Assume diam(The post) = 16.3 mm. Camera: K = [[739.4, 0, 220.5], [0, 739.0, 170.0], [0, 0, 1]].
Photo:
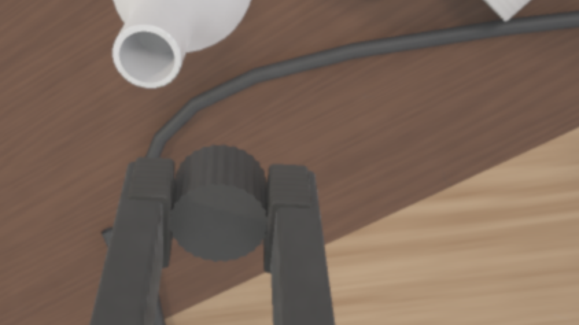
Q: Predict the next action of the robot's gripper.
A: Swing the held part's tail end 4 degrees left, pivoting on its leading end. Move the held part 26.2 mm left and 27.9 mm to the near side. Then slide it straight on.

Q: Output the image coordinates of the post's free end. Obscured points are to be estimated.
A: [146, 57]

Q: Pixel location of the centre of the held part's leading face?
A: [220, 183]

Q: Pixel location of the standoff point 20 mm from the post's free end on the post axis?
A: [128, 98]

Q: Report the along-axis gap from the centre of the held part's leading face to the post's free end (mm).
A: 1.1 mm

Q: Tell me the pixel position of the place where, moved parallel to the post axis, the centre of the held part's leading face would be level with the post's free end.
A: [221, 180]

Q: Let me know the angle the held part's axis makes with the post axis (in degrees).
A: 5 degrees
